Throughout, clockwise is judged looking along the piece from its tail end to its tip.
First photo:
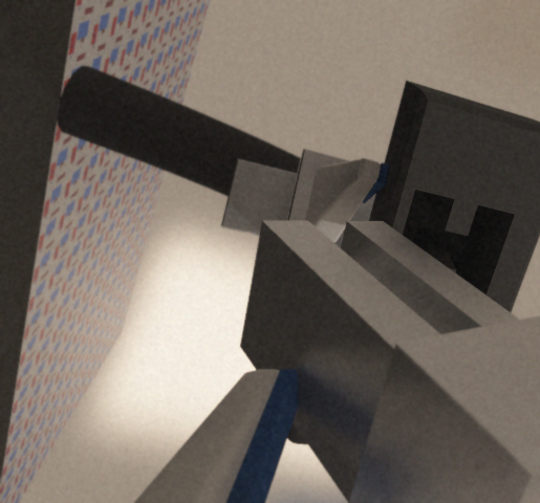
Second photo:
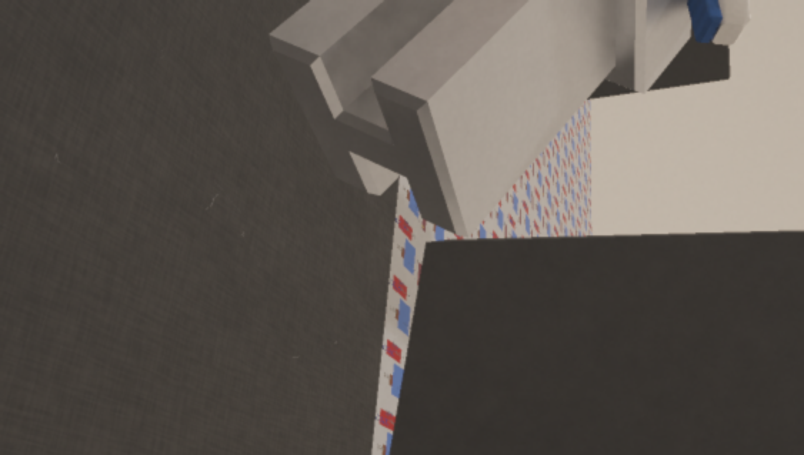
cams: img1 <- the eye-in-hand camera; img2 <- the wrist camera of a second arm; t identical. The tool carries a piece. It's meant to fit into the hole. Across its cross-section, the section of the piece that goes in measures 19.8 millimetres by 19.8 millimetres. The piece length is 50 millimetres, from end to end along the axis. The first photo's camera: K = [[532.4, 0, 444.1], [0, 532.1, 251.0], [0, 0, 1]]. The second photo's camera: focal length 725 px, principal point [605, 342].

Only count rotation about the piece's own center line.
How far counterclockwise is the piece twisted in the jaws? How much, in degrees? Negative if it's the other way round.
-22
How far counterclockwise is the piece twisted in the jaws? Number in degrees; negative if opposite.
-22
